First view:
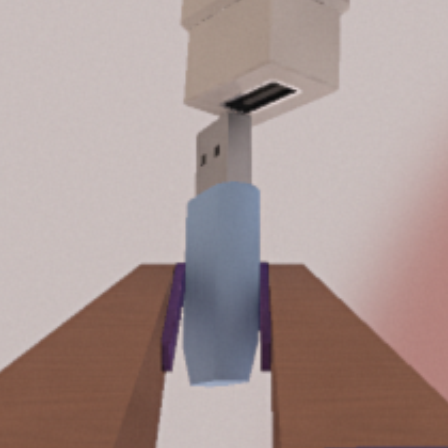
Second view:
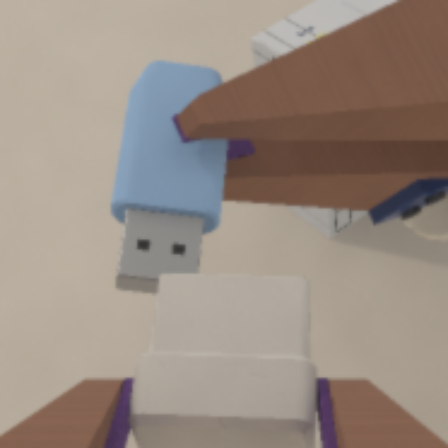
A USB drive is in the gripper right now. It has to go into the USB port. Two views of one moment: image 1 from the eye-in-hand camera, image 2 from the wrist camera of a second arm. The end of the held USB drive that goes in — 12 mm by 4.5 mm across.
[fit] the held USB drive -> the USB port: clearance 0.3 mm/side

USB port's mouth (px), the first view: [259, 98]
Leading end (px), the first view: [223, 124]
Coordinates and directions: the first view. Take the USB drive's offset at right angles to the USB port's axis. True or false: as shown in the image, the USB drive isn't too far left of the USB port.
False
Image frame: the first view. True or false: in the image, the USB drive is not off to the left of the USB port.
False
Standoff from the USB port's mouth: 0.3 mm
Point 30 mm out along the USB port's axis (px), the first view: [250, 292]
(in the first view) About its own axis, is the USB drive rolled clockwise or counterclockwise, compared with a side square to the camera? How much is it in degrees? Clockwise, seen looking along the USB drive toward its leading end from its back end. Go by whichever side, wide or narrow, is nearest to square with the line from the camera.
Clockwise, 25°
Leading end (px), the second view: [156, 287]
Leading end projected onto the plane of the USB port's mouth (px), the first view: [223, 122]
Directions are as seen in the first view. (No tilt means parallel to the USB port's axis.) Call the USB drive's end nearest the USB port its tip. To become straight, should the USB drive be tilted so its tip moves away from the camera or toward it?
It should be tilted so its tip moves away from the camera.
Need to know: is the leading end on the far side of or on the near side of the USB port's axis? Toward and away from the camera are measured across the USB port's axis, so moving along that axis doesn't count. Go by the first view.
Far side
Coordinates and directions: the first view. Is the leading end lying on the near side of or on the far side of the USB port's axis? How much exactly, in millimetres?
Far side, 10.9 mm
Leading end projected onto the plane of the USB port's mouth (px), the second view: [155, 289]
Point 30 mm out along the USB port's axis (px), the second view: [251, 143]
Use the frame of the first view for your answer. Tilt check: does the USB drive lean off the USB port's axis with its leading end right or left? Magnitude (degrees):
Left, 2°
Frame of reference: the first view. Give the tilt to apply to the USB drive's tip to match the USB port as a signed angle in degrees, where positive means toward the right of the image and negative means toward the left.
+2°
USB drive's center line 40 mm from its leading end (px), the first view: [219, 376]
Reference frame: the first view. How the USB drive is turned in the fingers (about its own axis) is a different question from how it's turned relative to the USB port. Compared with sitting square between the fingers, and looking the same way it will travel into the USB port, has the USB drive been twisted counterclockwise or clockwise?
clockwise
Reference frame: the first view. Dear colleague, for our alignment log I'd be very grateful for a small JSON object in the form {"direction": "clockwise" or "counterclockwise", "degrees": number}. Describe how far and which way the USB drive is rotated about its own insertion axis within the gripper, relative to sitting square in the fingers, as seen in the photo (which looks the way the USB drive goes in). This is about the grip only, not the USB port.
{"direction": "clockwise", "degrees": 27}
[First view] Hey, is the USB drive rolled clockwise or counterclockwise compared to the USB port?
Counterclockwise
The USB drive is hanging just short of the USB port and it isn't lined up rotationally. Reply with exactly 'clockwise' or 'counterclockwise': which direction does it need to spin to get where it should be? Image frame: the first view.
clockwise
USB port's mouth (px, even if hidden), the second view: [237, 299]
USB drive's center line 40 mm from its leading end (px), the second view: [182, 79]
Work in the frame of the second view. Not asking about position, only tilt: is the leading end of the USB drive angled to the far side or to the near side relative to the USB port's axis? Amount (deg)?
Far side, 3°
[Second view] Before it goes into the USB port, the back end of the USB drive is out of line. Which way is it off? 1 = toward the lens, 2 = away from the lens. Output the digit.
1
